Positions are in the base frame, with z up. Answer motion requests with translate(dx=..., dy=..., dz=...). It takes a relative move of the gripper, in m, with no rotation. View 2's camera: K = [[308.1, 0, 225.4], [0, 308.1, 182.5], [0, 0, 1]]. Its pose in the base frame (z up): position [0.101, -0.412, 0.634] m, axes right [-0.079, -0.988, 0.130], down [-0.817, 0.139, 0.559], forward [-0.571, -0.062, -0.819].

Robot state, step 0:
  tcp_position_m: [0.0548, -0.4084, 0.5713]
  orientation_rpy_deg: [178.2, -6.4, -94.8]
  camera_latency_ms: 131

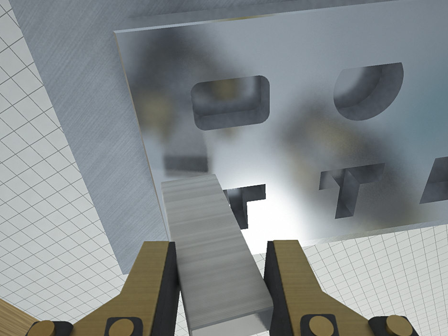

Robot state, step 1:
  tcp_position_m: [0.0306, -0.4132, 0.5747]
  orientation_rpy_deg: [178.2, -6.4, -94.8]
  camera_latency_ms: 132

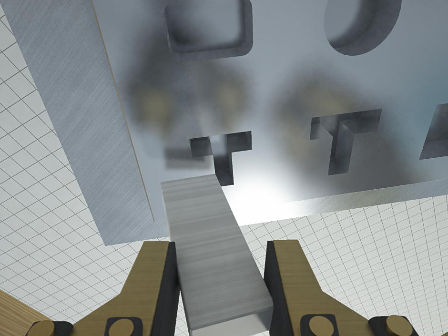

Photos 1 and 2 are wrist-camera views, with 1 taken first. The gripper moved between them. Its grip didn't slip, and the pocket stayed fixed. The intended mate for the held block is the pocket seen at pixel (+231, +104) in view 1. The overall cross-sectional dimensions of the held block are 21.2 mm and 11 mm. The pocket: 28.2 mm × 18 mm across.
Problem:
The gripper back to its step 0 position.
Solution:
translate(dx=0.0242, dy=0.0048, dz=-0.0034)
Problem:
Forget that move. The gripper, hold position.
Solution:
translate(dx=0.0000, dy=0.0000, dz=0.0000)
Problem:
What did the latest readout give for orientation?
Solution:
[178.2, -6.4, -94.8]
